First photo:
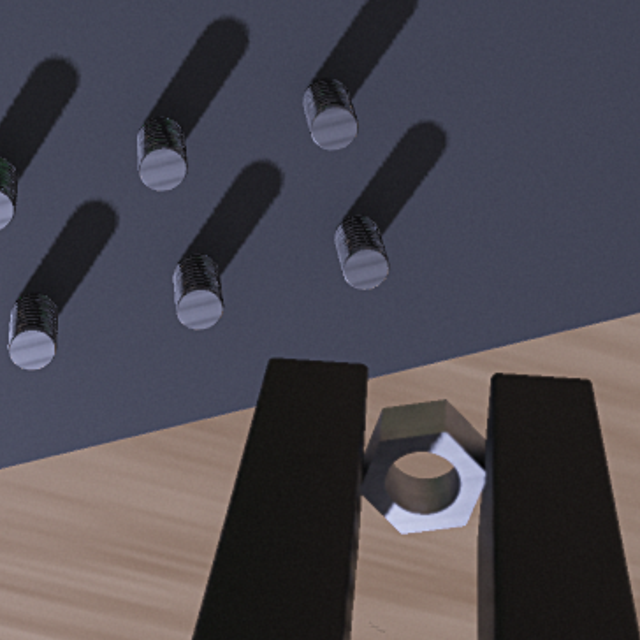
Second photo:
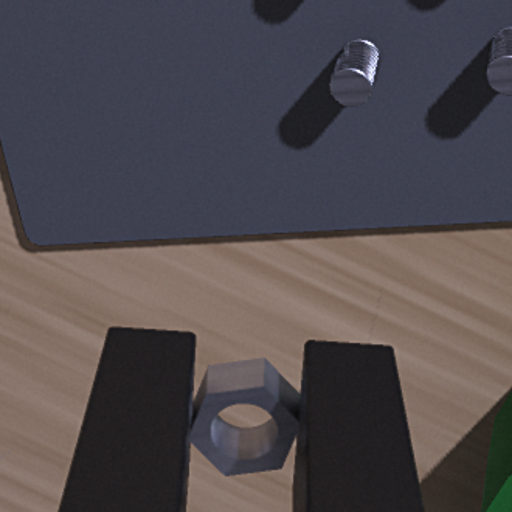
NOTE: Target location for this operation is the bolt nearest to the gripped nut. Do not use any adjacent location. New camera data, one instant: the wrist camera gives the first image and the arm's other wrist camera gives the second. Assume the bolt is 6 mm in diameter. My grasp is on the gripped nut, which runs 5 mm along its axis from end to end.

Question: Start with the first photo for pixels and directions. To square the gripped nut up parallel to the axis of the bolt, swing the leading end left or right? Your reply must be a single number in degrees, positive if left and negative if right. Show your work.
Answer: Leading end at (424, 447)
10 mm back along its center line: (421, 520)
If it were straight, that would be at (443, 515)
The difference has a component of 22.4 px left
At about 12.19 px/mm, that's 22.4 / 12.19 = 1.8 mm
Its rear end leans asin(1.8 / 10) = 10° that way, so its leading end points right
Answer: 10

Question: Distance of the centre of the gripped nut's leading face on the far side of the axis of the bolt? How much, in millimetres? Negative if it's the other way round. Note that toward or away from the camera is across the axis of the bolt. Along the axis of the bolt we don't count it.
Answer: 0.0
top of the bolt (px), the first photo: (334, 129)
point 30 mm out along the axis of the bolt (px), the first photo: (366, 243)
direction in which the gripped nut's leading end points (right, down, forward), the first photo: [0.05, -0.38, 0.92]
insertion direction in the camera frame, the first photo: [-0.13, -0.34, 0.93]
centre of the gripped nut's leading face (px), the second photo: (245, 400)
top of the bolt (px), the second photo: (350, 88)
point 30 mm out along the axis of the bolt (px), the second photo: (312, 201)
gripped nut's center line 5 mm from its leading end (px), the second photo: (244, 431)
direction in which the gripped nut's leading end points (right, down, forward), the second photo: [0.05, -0.38, 0.92]
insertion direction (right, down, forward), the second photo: [0.23, -0.40, 0.88]
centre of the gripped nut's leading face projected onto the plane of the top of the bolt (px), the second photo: (350, 88)
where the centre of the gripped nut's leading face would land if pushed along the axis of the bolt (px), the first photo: (334, 129)
